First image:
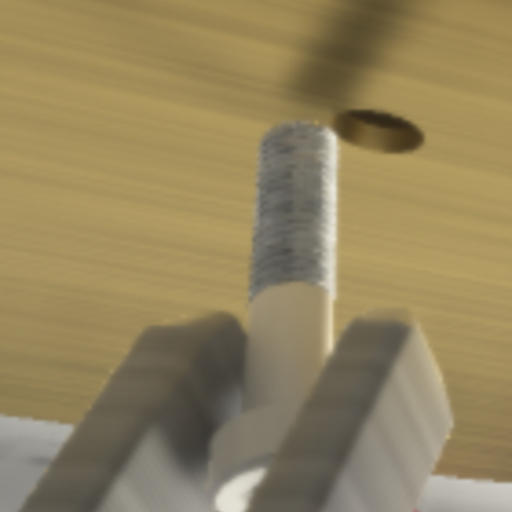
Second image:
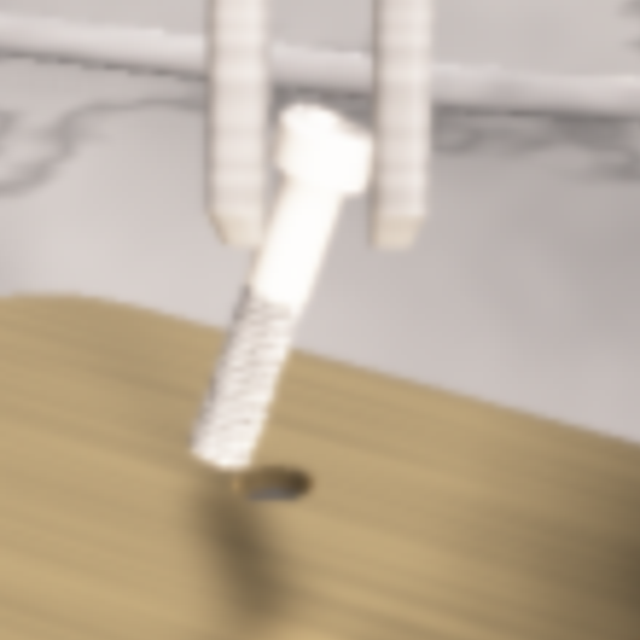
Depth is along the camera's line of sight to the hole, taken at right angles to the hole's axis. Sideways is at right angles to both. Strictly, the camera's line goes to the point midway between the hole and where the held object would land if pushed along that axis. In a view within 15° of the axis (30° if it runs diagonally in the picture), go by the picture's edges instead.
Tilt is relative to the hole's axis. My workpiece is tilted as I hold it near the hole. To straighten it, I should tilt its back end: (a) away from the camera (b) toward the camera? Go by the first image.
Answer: a
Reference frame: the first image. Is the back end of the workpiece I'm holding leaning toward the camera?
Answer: Yes.
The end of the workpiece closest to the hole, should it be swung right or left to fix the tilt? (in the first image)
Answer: It should be swung right.
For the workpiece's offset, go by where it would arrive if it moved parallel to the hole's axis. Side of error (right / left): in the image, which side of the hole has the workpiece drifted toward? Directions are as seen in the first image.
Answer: Left
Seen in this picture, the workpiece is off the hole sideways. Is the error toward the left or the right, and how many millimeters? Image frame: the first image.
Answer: Toward the left, 3.7 mm
